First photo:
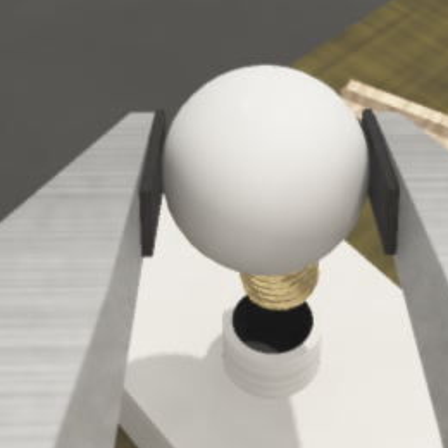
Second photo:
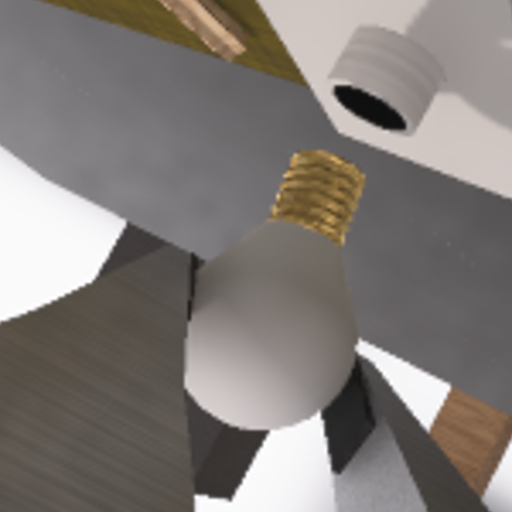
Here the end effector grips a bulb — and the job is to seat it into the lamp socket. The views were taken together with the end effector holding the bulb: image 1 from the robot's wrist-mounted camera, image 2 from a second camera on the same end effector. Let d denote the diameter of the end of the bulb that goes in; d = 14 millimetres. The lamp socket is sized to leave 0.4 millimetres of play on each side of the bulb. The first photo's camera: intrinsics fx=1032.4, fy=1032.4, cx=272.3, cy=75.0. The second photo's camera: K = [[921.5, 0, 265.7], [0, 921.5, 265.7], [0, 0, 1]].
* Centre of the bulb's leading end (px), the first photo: [279, 275]
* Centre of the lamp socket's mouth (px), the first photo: [272, 319]
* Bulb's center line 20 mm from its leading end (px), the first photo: [271, 213]
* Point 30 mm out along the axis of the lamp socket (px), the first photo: [276, 206]
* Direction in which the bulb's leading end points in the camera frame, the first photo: [0.07, 0.64, 0.77]
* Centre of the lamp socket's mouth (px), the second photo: [369, 108]
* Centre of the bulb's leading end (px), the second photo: [330, 168]
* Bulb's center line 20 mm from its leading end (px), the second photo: [289, 271]
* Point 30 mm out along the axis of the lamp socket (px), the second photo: [287, 255]
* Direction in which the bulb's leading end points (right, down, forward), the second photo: [0.36, -0.89, 0.27]
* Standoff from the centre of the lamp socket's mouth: 13 mm
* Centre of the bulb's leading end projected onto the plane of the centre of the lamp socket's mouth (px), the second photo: [365, 105]
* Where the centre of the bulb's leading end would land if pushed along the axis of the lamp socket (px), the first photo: [278, 321]
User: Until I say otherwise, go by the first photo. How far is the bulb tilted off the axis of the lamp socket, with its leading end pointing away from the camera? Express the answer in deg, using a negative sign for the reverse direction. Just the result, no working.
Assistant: 10.2
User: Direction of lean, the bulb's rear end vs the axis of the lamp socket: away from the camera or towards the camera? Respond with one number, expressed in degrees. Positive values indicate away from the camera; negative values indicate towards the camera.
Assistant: -10.2
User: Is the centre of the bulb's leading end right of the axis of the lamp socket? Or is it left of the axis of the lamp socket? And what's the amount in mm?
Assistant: 1 mm right
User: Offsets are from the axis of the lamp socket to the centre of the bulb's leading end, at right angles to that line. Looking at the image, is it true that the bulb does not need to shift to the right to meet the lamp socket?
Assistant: Yes
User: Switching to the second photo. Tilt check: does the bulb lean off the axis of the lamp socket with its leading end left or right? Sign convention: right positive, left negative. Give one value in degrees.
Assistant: -7.4
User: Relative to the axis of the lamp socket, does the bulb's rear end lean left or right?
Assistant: Right
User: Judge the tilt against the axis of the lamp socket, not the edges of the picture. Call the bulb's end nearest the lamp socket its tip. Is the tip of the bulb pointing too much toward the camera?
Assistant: No
